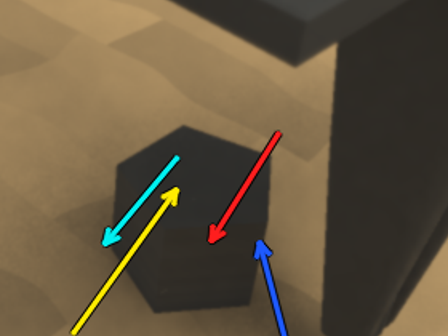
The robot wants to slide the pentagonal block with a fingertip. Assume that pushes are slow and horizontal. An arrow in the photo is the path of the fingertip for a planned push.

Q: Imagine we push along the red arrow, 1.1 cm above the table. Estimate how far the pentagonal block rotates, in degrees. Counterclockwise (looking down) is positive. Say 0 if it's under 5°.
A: -28
